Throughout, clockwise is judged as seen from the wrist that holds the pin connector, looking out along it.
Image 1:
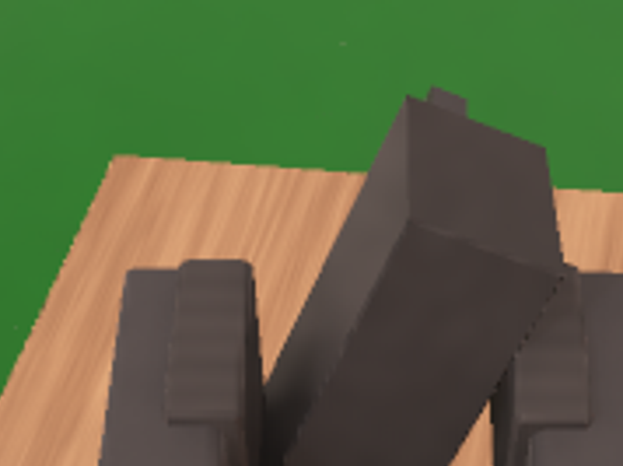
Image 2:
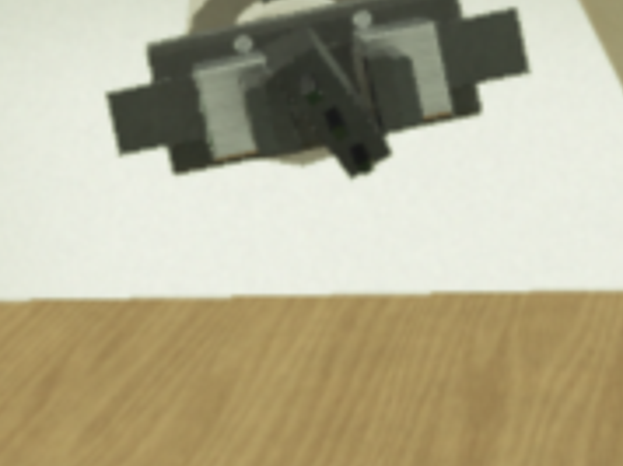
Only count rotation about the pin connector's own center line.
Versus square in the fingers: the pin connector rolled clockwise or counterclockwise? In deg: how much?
Clockwise, 23 deg
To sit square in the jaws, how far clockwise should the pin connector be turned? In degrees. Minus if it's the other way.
-23
